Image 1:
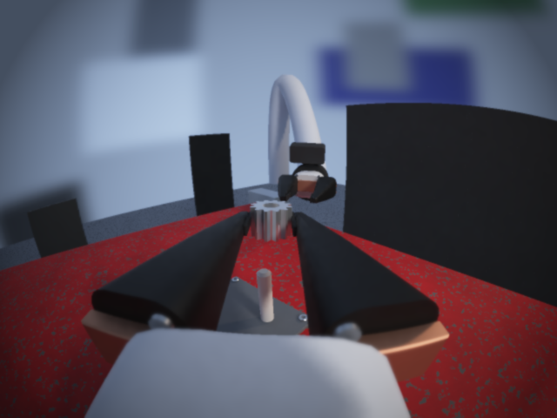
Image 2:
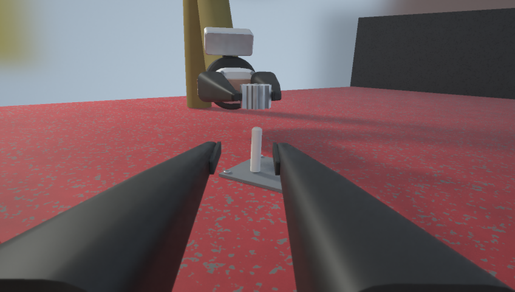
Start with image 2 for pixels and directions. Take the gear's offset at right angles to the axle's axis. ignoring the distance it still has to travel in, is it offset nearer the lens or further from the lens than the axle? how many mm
nearer the lens, 13.4 mm

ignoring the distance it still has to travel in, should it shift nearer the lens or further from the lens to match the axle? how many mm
further from the lens, 13.4 mm

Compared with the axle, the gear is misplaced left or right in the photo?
Left
